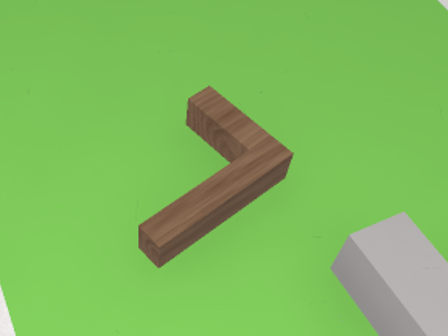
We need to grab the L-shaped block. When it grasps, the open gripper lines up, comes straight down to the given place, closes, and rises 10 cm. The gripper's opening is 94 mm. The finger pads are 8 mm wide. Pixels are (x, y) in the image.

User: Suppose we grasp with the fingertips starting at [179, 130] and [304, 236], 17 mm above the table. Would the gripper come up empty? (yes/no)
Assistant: no
